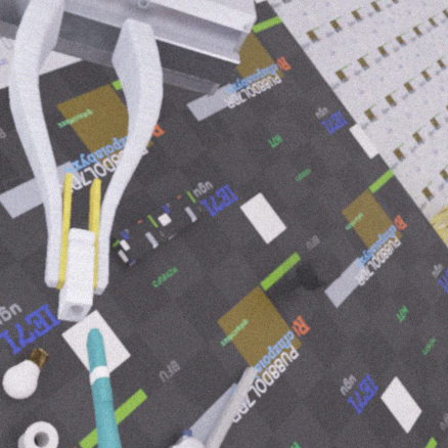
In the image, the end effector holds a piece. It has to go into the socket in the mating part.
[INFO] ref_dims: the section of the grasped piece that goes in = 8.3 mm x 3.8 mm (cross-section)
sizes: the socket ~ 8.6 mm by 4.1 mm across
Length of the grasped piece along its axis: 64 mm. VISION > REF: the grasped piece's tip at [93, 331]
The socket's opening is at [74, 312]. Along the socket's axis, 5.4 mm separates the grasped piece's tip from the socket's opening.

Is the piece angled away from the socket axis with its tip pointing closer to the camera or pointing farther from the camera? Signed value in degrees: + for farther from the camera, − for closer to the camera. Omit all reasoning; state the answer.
-2
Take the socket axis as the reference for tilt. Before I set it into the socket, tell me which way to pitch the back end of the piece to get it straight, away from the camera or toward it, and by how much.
Toward the camera by 2°
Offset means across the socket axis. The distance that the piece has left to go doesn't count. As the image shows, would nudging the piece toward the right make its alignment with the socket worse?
Yes
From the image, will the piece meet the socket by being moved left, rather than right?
Yes
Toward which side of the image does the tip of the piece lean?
Left
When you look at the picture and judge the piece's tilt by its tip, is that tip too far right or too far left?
The tip is too far left.
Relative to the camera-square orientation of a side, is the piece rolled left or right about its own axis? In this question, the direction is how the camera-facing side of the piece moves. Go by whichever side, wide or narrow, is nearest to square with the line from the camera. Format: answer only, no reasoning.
right
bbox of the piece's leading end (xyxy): [87, 327, 98, 335]
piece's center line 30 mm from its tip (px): [108, 436]
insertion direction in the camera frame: [-0.01, -0.89, 0.46]
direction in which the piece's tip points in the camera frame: [-0.17, -0.90, 0.40]
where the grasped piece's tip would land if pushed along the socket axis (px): [93, 314]
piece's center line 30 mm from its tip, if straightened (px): [89, 437]
